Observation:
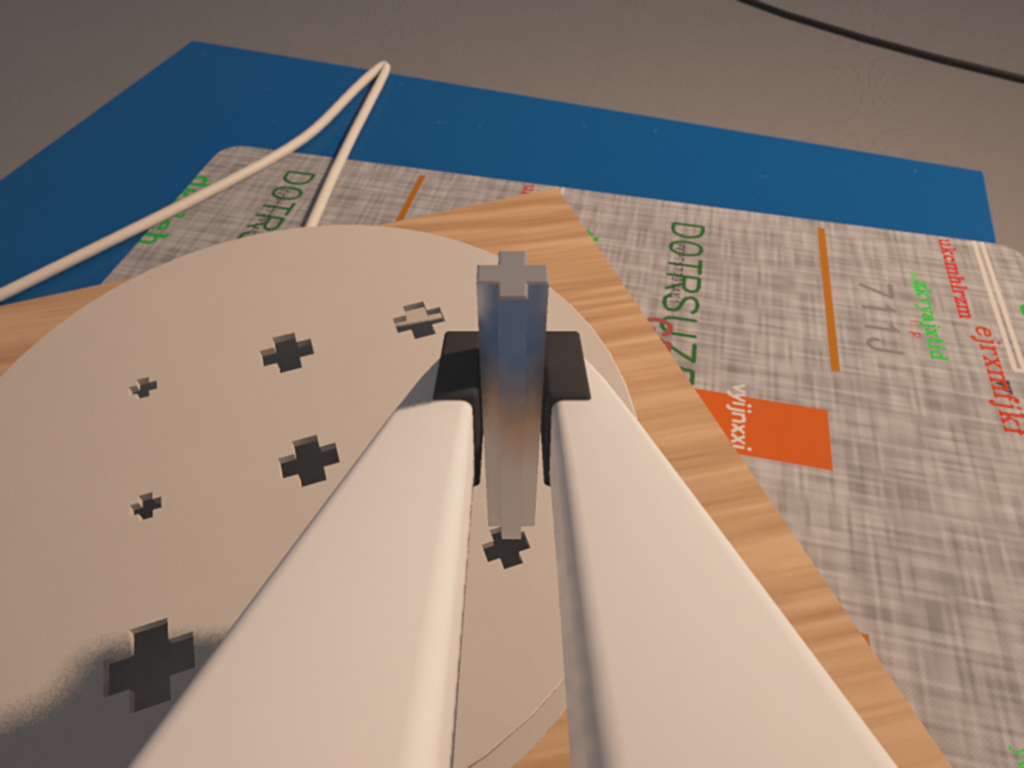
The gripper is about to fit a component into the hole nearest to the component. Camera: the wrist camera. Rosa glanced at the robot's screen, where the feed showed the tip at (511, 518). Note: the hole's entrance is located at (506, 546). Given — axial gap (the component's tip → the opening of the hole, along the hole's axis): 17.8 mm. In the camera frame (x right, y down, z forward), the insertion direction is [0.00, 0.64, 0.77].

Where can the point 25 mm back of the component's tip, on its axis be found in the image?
(511, 462)
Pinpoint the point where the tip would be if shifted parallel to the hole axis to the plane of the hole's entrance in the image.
(511, 551)
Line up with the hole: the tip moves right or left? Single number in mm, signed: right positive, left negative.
-1.4
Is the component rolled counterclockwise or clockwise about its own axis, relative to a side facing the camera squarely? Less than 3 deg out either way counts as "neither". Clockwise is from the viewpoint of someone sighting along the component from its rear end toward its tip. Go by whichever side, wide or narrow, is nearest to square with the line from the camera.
neither
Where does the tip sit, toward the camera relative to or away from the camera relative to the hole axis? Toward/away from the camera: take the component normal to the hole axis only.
Toward
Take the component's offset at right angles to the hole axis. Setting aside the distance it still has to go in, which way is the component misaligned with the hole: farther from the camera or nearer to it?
Nearer
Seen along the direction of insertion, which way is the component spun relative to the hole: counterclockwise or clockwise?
It's spun clockwise.
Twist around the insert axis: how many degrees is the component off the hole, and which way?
20°, clockwise
